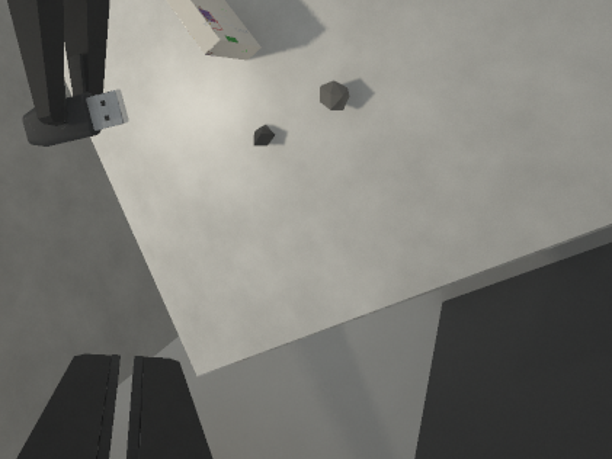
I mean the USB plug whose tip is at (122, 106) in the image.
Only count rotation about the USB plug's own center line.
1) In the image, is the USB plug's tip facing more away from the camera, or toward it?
Toward
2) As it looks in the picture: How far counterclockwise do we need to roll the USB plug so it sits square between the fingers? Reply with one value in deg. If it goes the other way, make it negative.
-17.7
